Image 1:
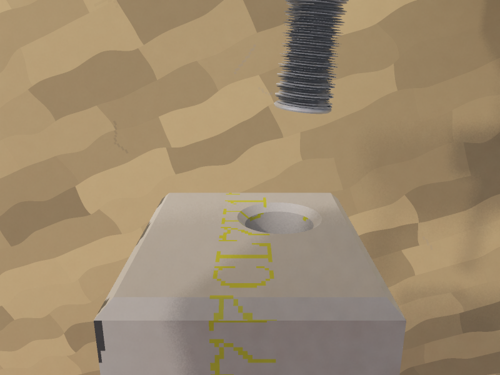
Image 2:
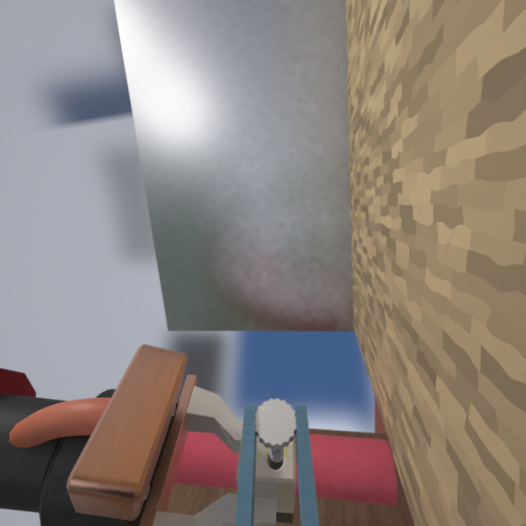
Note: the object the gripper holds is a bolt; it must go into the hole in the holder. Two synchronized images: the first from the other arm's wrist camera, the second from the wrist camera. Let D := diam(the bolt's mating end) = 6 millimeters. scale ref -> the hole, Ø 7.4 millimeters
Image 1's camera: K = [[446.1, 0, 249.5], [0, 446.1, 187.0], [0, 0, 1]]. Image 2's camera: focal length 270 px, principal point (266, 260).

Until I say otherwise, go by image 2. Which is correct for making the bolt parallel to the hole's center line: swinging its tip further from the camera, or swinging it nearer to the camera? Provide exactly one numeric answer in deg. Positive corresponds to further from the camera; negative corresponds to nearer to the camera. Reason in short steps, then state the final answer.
If it were straight, the bolt would be seen about 20° from end-on
It's seen about 15° from end-on
Its back end leans 20 - 15 = 5° nearer to the camera, so its tip points further from the camera
Final answer: -5

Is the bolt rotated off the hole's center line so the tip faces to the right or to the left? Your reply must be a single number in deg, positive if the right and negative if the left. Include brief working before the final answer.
Tip at (276, 454)
30 mm back along its center line: (275, 427)
If it were straight, that would be at (276, 419)
The difference has a component of 0.8 px to the left
At about 2.83 px/mm, that's 0.8 / 2.83 = 0.3 mm
Its back end leans asin(0.3 / 30) = 1° that way, so its tip points to the right
Final answer: 1

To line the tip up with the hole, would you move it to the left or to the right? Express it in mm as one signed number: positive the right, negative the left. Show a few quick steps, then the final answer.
Tip at (276, 454), hole at (275, 459)
Gap along the axis ≈ 11.3 mm
Pushed straight in, it lands at (277, 464)
Its miss has a component of 1.4 px to the right
Scale that way ≈ 2.24 px/mm
Offset = 1.4 / 2.24 = 0.6 mm
Final answer: -0.6

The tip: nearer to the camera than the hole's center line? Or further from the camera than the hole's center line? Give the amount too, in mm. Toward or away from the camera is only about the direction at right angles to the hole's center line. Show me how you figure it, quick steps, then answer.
Image 2: tip at (276, 454), hole at (275, 459)
Image 1: tip at (302, 109), hole at (279, 216)
Let g be the gap along the axis, d the offset away from image 2's camera, and s the offset to the right in image 2
s ≈ 0.6 mm
In image 2 it looks 1.7 mm out along the axis: 0.33 g + 0.94 d - 0.01 s = 1.7
In image 1 it looks 10.9 mm out along the axis: 0.93 g - 0.04 d + 0.37 s = 10.9
Solving: g = 11.4 mm, d = -2.2 mm
Final answer: 2.2 mm nearer

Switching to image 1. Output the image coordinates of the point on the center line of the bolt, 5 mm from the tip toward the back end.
(309, 57)

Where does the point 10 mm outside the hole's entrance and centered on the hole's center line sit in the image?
(281, 123)

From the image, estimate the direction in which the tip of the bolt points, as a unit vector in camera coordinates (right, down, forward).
[-0.09, 0.95, 0.31]

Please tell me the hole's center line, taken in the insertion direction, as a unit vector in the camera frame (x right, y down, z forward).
[0.00, 0.95, 0.31]

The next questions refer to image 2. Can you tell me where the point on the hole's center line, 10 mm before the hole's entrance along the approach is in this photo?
(275, 449)

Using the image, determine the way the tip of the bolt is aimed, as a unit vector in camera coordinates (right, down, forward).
[0.04, 0.77, 0.64]

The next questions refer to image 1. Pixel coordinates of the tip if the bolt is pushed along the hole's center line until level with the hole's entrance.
(298, 214)

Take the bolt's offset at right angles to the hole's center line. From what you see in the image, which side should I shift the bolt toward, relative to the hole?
The left

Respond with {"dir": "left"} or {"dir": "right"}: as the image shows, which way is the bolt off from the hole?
{"dir": "right"}
